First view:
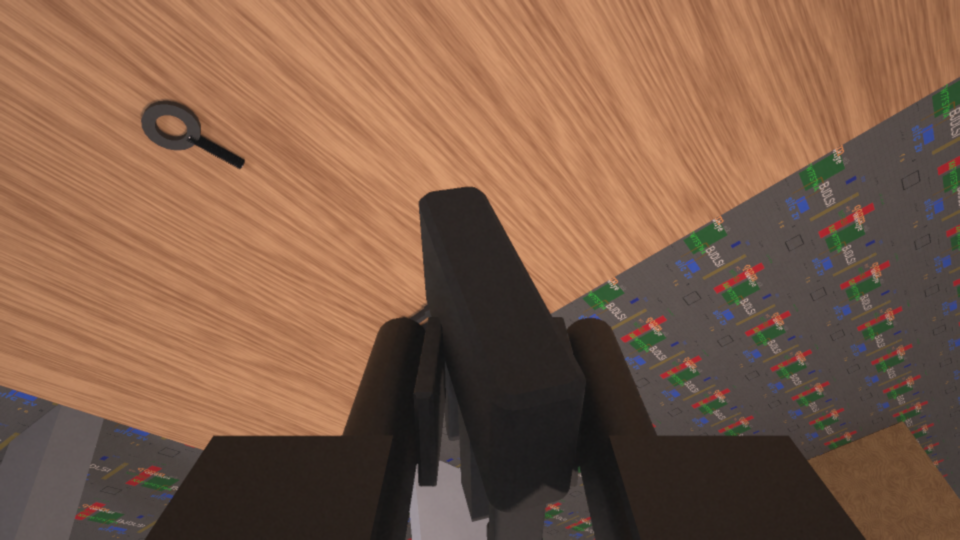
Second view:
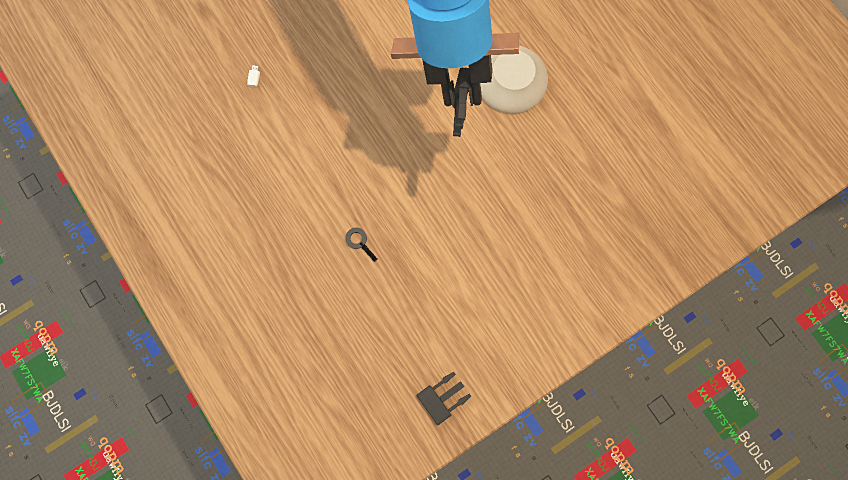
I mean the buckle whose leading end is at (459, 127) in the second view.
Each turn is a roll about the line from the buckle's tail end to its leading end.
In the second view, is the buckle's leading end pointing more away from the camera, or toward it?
toward

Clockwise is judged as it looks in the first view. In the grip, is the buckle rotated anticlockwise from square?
yes

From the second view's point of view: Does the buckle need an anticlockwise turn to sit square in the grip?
yes
